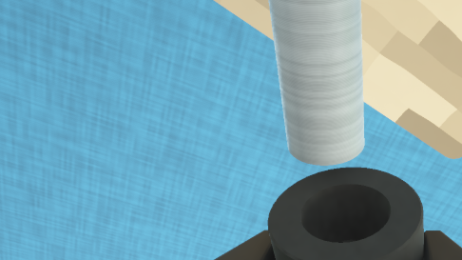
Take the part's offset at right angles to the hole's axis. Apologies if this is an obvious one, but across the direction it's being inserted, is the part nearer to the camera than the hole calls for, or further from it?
further
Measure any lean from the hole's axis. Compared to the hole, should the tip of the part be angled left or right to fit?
Right.
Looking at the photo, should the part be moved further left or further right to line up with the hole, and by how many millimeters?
Further right, 2 mm
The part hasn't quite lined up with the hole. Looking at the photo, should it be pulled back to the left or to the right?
It should be pulled back to the right.
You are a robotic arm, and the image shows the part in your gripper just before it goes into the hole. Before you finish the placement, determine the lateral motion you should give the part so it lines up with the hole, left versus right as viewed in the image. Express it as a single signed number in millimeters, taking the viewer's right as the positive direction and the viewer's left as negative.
+2 mm
